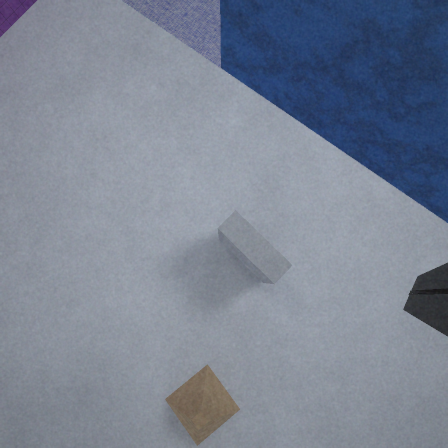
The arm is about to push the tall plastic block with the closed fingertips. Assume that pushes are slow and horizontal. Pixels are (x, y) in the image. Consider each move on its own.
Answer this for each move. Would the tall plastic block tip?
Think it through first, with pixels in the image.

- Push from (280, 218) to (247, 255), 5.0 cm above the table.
Center of mass: (250, 250)
The push is 5.0 cm up, and the edge of the base is 1.2 cm past the center of mass.
Tipping takes table friction over about 0.2, and most tables have more.
Answer: Yes.

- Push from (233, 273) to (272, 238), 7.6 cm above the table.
Center of mass: (250, 250)
The push is 7.6 cm up, and the edge of the base is 1.2 cm past the center of mass.
Tipping takes table friction over about 0.2, and most tables have more.
Answer: Yes.

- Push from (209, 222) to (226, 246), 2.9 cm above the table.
Center of mass: (250, 250)
The push is 2.9 cm up, and the edge of the base is 3.5 cm past the center of mass.
Tipping takes table friction over about 1.2, and most tables have less.
Answer: No.
